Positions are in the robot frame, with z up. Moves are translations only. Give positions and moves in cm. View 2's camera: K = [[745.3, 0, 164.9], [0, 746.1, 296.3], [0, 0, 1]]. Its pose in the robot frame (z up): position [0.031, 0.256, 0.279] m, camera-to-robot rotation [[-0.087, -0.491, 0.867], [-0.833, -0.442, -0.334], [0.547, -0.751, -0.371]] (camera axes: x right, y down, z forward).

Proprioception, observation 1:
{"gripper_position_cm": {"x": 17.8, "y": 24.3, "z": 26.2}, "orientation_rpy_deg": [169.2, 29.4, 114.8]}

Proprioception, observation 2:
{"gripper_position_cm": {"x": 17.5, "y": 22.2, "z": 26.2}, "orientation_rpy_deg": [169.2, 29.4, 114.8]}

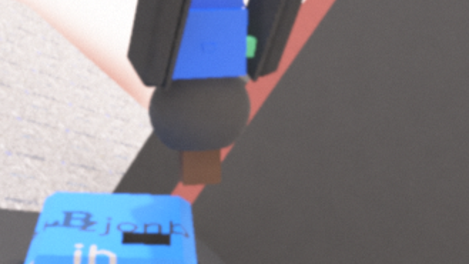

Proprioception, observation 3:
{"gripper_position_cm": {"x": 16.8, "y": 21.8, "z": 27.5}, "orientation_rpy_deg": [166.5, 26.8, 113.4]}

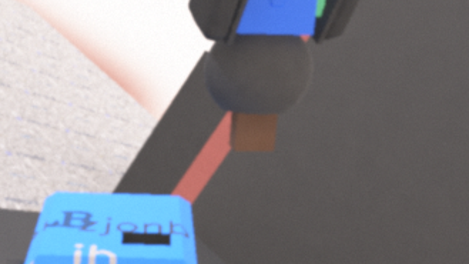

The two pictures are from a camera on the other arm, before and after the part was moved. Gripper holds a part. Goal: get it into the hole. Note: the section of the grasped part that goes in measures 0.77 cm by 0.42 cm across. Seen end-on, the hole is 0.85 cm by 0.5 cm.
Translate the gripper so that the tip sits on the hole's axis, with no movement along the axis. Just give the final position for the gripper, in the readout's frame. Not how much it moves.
{"x": 14.9, "y": 23.6, "z": 26.4}
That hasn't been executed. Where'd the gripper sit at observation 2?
{"x": 17.5, "y": 22.2, "z": 26.2}
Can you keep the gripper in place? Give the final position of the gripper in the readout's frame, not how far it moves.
{"x": 16.8, "y": 21.8, "z": 27.5}
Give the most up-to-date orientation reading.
[166.5, 26.8, 113.4]
